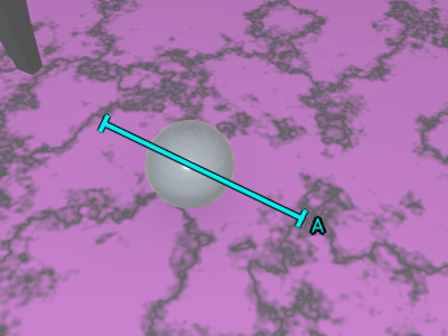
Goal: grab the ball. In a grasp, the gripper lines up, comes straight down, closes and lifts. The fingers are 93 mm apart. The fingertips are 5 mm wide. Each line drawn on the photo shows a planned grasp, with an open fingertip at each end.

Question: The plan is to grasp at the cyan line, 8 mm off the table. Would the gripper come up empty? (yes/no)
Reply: no
